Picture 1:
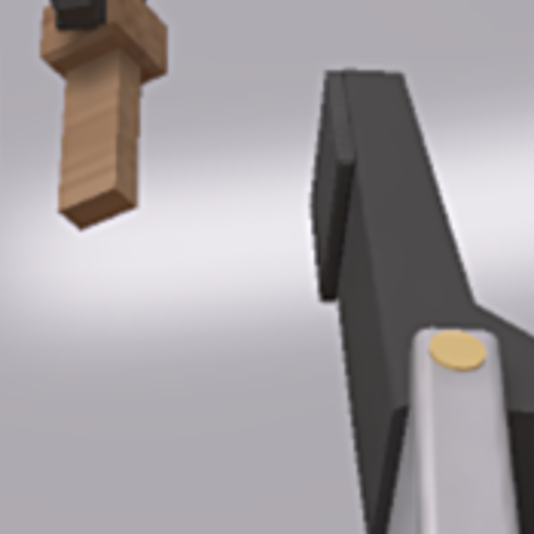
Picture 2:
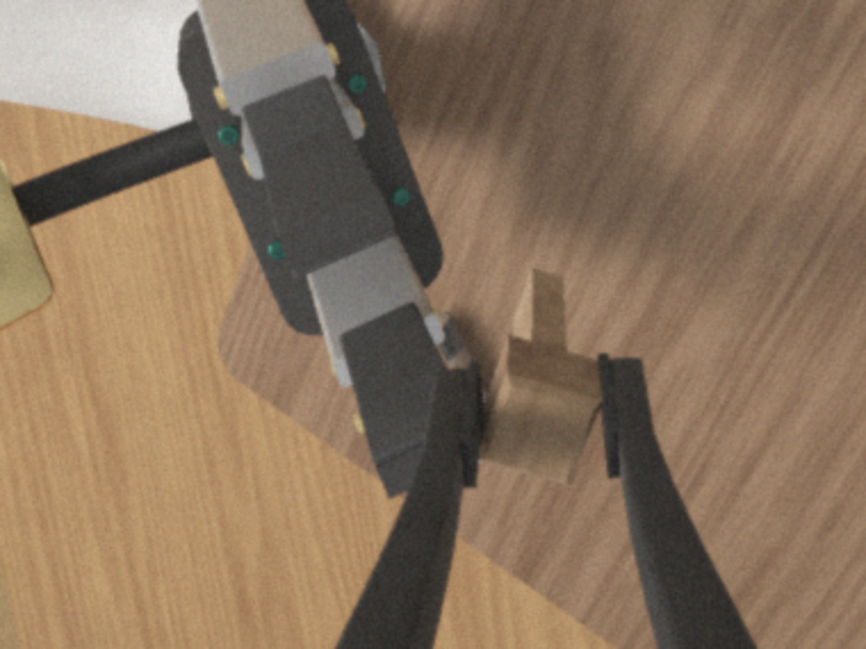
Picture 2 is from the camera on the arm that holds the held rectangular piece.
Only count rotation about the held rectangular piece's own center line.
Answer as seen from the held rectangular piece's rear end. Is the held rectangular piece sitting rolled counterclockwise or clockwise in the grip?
Clockwise

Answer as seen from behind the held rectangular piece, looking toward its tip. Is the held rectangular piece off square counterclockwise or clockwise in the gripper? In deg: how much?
Clockwise, 22°
